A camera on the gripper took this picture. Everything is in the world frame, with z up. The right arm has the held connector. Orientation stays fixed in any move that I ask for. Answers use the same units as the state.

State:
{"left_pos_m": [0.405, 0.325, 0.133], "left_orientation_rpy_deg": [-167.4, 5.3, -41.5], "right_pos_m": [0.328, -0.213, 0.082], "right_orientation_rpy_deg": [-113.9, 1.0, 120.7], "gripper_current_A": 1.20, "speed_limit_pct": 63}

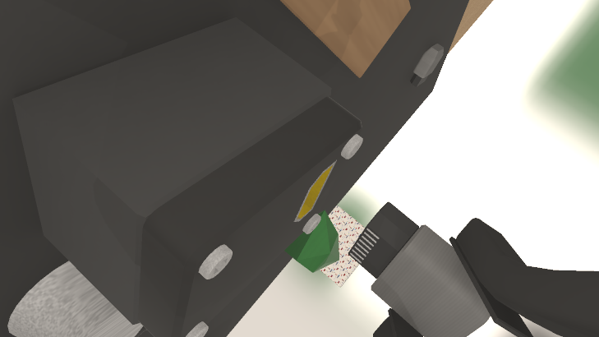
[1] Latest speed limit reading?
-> 63%

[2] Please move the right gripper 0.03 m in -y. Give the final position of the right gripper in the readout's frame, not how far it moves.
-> [0.328, -0.243, 0.082]
